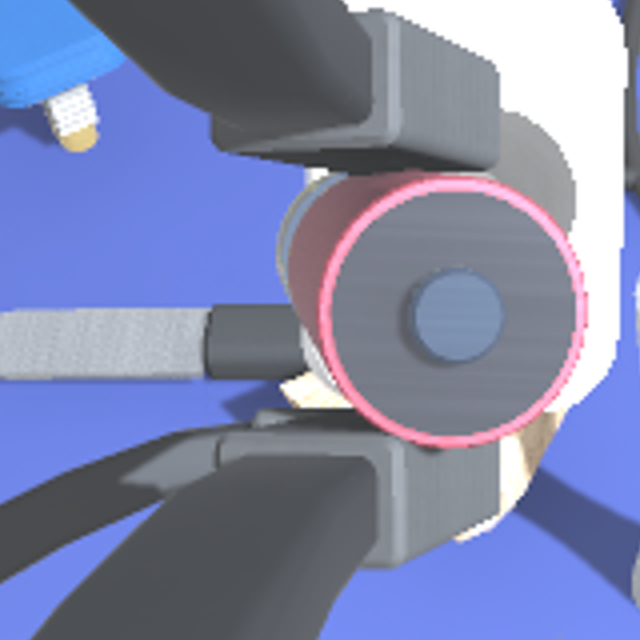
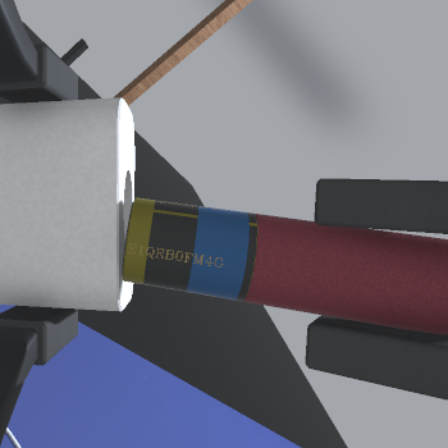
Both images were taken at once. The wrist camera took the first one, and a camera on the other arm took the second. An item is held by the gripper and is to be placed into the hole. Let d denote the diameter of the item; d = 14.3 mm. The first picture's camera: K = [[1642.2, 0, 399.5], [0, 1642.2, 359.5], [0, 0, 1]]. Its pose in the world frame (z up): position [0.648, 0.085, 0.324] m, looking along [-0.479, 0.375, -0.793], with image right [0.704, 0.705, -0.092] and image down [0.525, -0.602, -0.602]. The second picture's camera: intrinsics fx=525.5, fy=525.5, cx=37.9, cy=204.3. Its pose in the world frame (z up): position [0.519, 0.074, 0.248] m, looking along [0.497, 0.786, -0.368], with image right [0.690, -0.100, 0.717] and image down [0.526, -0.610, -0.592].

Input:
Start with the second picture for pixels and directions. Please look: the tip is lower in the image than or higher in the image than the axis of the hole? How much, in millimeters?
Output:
5 mm lower
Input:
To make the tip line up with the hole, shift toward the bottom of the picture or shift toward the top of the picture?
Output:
Up
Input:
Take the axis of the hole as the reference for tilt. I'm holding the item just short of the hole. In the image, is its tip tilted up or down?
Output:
Up
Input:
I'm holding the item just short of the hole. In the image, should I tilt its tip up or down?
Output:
Down
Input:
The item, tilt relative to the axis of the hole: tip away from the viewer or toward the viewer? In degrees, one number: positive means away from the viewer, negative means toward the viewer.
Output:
-2.7
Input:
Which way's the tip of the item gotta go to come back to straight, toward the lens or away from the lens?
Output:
Away
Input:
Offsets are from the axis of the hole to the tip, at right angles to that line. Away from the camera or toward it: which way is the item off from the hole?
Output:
toward
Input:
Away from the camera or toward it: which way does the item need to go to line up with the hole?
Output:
away
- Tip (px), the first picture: [363, 253]
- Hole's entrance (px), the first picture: [484, 199]
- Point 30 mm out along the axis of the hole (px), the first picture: [544, 149]
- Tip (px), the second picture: [128, 238]
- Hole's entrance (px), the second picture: [128, 210]
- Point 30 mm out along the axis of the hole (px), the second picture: [303, 211]
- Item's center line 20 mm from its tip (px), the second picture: [252, 258]
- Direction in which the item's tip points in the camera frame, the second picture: [-0.96, -0.14, 0.23]
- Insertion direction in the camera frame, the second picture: [-0.96, 0.00, 0.28]
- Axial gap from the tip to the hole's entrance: 1 mm
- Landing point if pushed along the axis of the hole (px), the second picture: [122, 238]
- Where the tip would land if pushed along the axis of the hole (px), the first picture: [362, 254]
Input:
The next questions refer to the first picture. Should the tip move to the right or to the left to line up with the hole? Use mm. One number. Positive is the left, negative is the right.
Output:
-10
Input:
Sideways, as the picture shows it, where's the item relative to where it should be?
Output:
Too far left
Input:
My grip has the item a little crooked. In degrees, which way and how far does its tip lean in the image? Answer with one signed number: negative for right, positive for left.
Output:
2.3°
